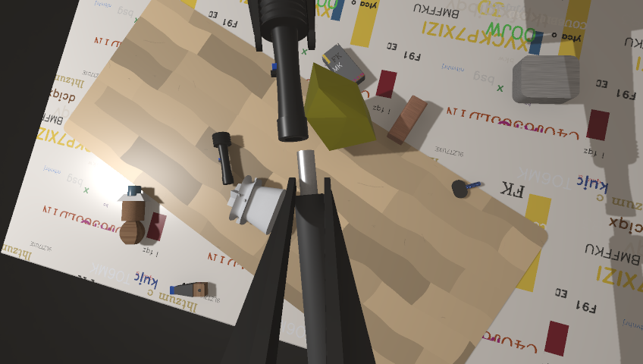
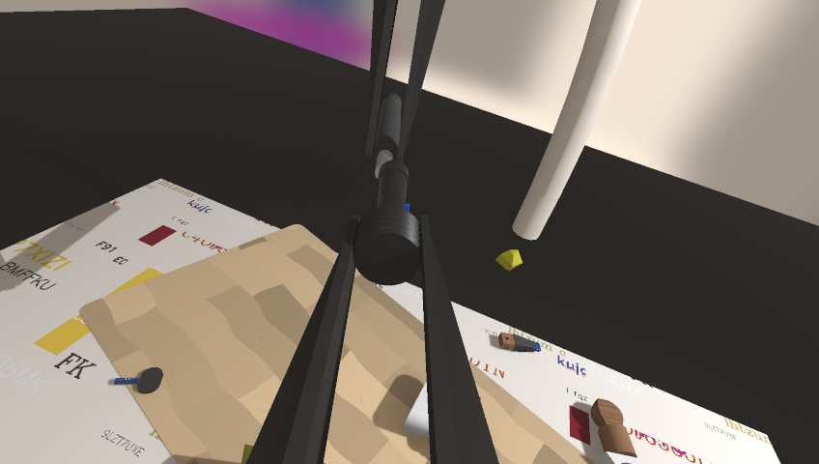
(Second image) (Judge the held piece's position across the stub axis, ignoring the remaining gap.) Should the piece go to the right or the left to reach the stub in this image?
The left
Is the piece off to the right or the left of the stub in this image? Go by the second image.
The right
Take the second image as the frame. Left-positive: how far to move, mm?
5 mm
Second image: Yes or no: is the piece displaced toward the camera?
Yes
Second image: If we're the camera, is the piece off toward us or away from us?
toward us
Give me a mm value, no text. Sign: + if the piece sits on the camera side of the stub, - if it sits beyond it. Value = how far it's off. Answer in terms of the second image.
3
